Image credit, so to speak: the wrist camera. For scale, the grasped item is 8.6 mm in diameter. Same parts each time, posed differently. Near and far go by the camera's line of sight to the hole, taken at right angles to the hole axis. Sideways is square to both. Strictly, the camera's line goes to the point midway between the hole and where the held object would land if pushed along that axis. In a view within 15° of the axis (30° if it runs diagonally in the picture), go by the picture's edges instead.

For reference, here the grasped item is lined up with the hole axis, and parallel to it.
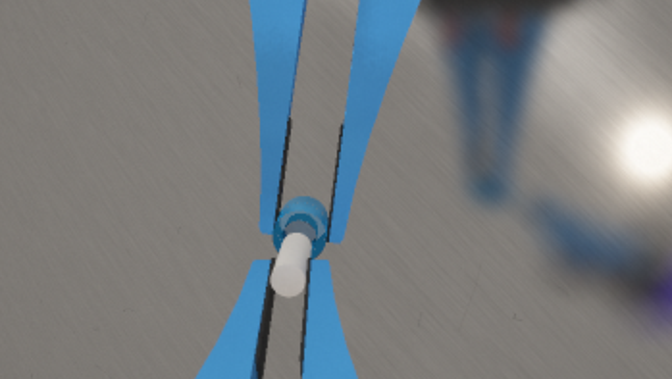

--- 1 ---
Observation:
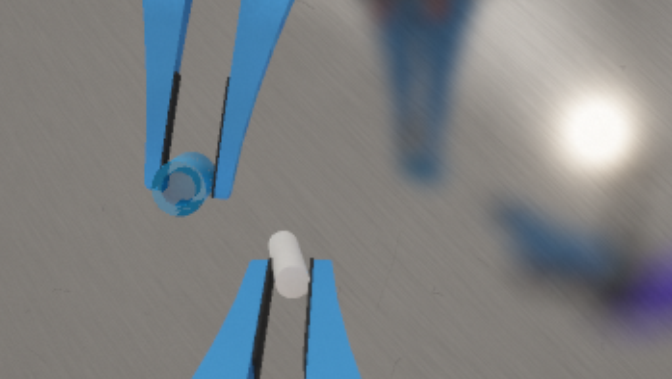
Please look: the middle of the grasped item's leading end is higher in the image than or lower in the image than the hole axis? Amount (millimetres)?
lower, 15.2 mm
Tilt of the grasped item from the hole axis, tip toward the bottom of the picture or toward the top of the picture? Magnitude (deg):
up, 2°
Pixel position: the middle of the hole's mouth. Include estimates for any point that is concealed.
(178, 189)
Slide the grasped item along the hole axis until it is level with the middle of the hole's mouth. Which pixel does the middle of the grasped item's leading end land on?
(284, 239)
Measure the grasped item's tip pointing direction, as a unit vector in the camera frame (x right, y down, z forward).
[-0.16, -0.13, 0.98]

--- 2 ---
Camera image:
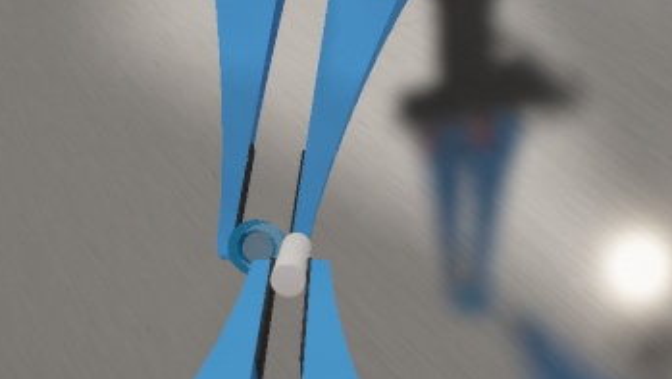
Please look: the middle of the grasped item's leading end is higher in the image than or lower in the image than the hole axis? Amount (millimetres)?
higher, 0.2 mm
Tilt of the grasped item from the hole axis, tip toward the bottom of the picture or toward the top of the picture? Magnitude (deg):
up, 16°
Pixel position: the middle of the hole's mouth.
(255, 247)
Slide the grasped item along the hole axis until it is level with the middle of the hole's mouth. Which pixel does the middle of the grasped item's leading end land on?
(297, 247)
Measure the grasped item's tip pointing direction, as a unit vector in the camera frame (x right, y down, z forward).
[0.01, -0.10, 1.00]

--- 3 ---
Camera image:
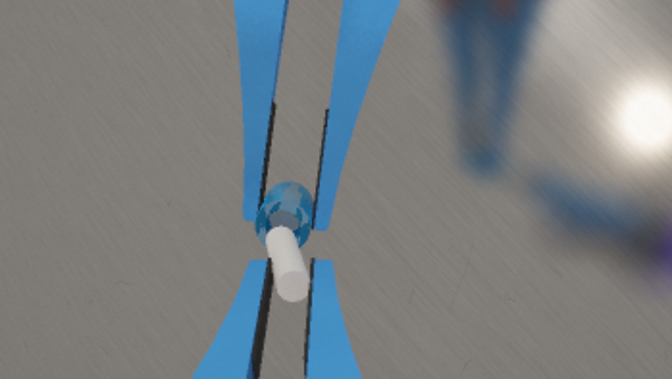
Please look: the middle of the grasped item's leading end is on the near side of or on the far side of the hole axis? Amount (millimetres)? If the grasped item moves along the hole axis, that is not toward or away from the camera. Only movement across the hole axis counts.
far side, 1.5 mm
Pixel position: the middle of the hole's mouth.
(282, 226)
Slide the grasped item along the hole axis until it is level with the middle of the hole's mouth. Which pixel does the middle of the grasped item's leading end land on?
(282, 231)
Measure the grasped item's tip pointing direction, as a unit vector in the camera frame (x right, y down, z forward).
[-0.19, -0.21, 0.96]

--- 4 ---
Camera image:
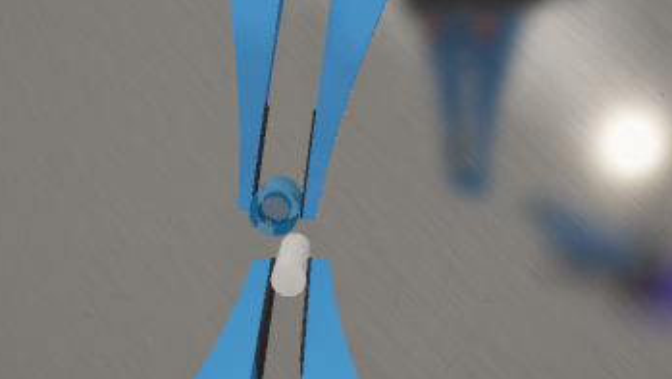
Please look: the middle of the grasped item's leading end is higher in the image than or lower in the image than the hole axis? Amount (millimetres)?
lower, 4.0 mm
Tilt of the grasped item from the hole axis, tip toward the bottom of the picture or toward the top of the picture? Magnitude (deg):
0°
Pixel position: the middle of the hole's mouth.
(273, 212)
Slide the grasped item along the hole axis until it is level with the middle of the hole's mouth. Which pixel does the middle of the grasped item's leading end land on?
(301, 224)
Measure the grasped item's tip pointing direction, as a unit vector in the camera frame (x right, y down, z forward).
[-0.01, -0.09, 1.00]

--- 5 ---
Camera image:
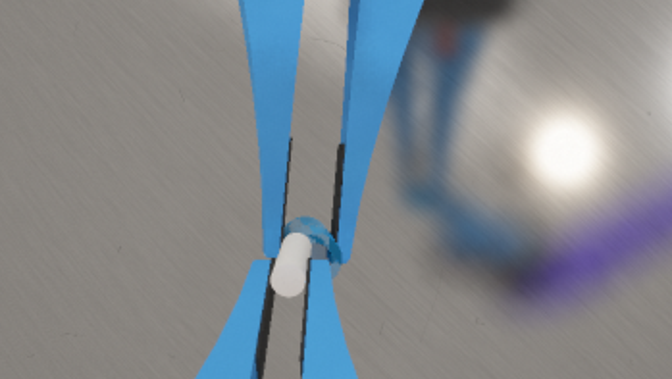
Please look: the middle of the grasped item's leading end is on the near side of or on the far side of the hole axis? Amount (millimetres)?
near side, 7.9 mm
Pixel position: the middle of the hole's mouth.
(314, 260)
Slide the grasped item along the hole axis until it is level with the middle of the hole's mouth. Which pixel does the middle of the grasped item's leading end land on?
(294, 242)
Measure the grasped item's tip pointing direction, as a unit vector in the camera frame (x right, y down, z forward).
[0.01, -0.10, 1.00]

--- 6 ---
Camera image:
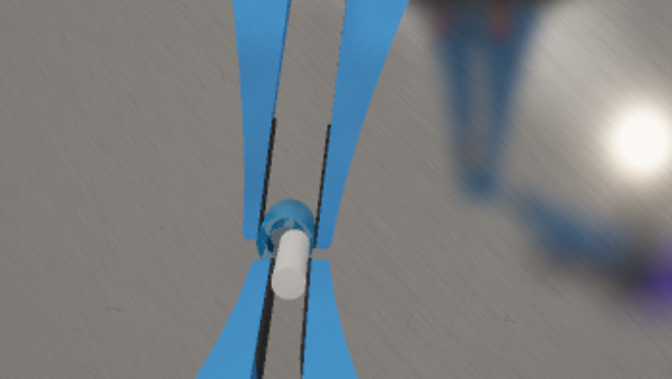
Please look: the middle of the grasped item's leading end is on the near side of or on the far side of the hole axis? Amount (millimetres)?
near side, 1.1 mm
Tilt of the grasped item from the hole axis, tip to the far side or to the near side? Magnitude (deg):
near side, 2°
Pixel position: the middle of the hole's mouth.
(284, 244)
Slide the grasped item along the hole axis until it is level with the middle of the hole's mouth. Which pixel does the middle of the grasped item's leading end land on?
(295, 242)
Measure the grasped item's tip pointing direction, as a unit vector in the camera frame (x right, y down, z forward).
[-0.02, -0.15, 0.99]

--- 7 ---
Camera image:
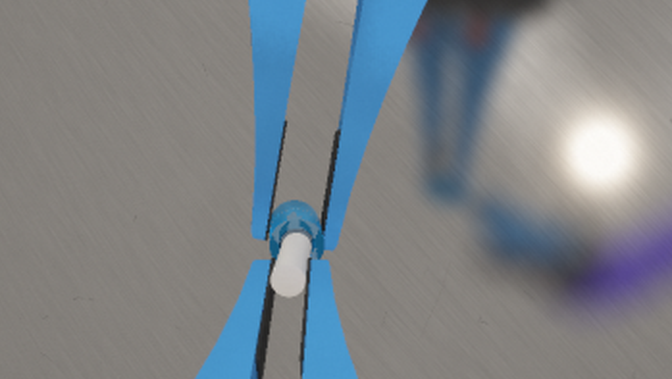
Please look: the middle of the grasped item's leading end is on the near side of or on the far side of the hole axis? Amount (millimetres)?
near side, 1.4 mm
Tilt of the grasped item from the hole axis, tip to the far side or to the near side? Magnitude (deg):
far side, 2°
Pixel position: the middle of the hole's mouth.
(297, 245)
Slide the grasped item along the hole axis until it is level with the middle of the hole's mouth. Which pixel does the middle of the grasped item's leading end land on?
(296, 240)
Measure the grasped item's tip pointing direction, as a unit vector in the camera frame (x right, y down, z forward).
[0.01, -0.10, 1.00]
